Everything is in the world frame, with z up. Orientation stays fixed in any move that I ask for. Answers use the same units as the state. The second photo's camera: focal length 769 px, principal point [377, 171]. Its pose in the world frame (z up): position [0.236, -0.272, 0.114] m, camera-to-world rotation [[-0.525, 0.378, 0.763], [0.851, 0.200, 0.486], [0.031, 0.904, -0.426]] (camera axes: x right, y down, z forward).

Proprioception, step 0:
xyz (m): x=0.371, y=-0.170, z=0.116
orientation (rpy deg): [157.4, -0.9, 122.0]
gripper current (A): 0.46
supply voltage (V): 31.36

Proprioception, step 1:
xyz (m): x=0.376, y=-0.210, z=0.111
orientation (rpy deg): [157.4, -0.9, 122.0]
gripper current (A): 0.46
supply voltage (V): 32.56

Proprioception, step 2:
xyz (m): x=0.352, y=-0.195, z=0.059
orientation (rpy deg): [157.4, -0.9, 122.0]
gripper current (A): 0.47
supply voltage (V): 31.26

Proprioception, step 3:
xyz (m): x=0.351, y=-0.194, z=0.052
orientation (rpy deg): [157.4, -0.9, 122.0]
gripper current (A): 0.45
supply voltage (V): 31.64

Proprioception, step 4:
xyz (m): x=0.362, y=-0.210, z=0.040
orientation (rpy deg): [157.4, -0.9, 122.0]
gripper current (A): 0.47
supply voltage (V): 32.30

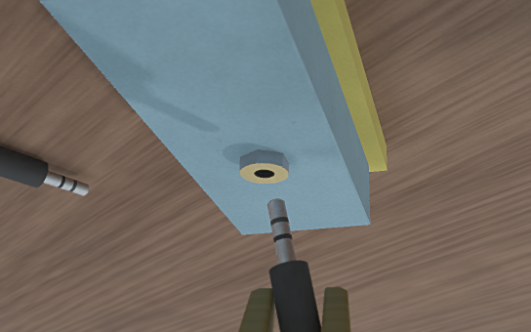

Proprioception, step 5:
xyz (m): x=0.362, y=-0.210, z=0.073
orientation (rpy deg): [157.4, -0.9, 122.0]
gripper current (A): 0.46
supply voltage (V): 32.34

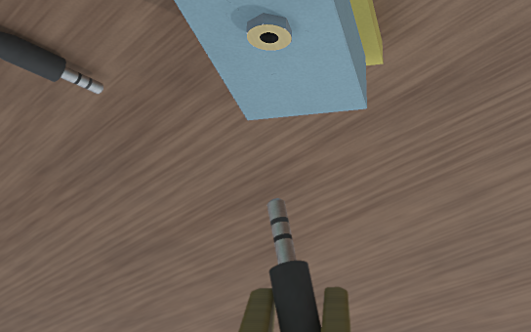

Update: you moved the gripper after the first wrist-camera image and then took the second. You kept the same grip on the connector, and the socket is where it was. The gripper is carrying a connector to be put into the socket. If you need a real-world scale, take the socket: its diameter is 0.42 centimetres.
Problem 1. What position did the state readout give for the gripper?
x=0.362, y=-0.210, z=0.073
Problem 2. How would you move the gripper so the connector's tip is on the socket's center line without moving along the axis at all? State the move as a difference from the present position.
x=0.004, y=-0.001, z=0.000
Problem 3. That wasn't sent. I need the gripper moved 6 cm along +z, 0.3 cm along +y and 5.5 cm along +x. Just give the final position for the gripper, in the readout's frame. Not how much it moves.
x=0.417, y=-0.207, z=0.133
